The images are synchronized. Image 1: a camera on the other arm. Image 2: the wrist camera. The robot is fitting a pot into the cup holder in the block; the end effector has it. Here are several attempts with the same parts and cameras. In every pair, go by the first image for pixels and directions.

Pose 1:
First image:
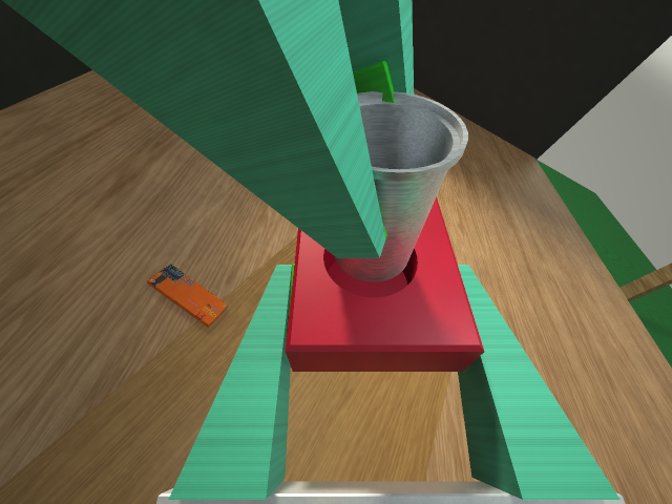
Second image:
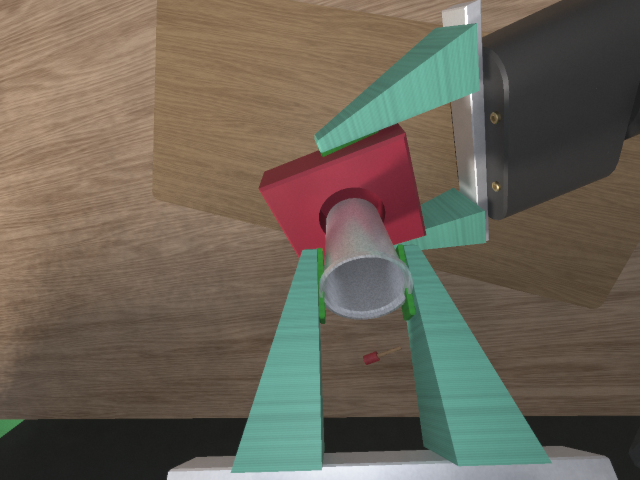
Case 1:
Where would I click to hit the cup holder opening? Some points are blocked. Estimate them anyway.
(370,256)
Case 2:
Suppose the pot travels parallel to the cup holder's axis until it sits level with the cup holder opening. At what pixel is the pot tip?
(370,256)
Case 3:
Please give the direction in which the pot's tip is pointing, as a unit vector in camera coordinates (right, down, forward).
[0.00, 0.62, 0.79]
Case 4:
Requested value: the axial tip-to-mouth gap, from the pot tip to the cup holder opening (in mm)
3.4 mm

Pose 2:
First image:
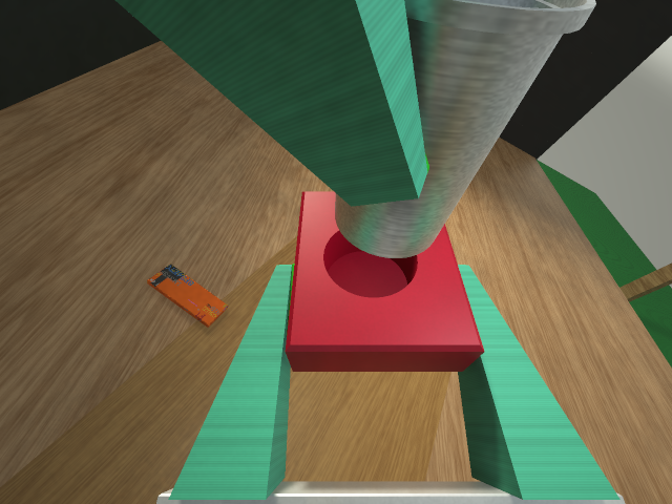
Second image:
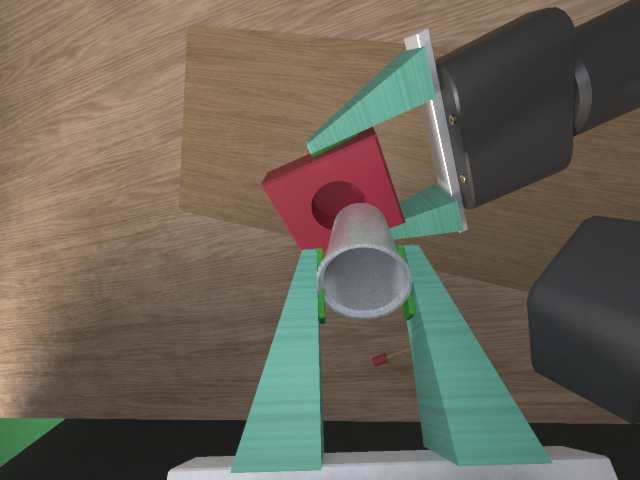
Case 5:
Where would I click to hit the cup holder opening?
(370,256)
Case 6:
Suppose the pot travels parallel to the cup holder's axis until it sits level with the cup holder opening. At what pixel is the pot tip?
(373,282)
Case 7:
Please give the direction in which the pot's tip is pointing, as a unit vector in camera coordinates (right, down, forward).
[-0.09, 0.63, 0.77]
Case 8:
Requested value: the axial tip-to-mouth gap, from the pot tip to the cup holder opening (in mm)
29.2 mm

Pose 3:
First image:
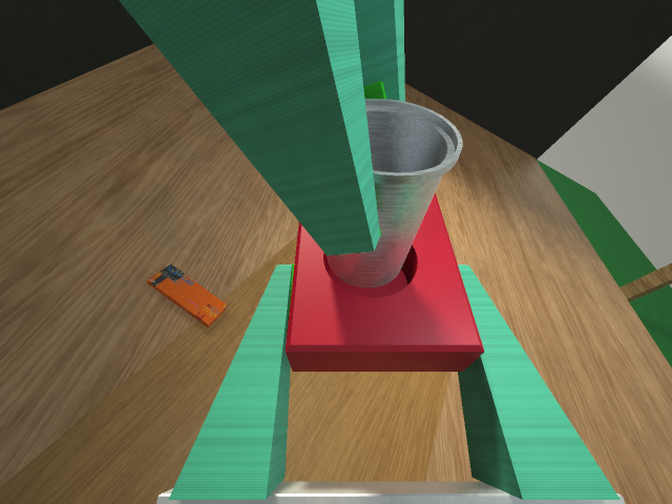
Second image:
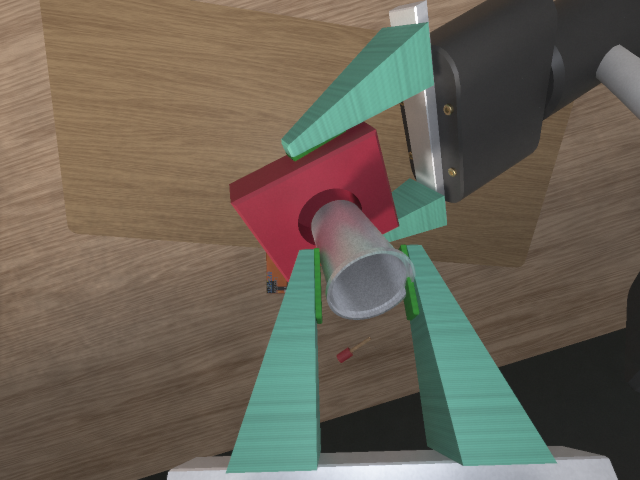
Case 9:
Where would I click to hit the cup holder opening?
(370,256)
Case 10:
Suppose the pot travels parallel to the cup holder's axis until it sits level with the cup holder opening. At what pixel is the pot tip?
(364,260)
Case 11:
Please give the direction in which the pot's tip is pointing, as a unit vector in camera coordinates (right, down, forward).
[-0.03, 0.64, 0.77]
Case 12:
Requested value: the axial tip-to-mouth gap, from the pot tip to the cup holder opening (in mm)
2.3 mm

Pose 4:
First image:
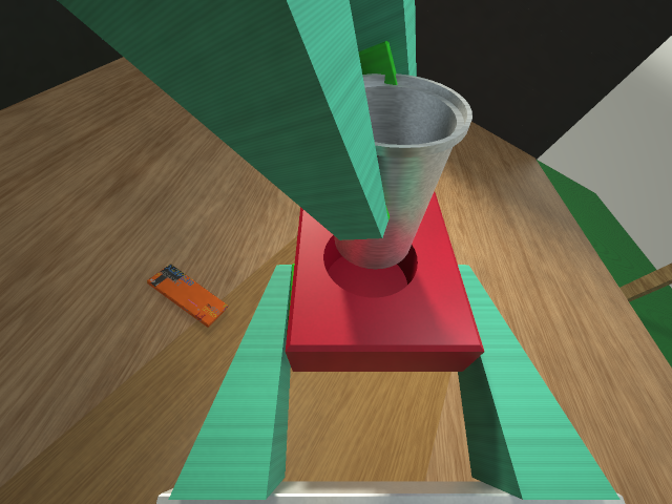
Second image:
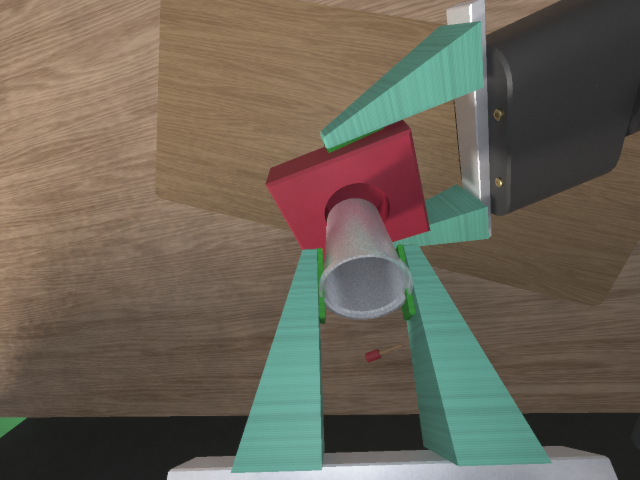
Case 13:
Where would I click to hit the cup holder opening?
(370,256)
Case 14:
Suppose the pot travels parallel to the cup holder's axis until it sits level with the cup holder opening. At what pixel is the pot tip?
(370,250)
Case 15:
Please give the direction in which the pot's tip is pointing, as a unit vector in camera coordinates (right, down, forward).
[-0.01, 0.62, 0.78]
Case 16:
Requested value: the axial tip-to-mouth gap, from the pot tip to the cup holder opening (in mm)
6.5 mm
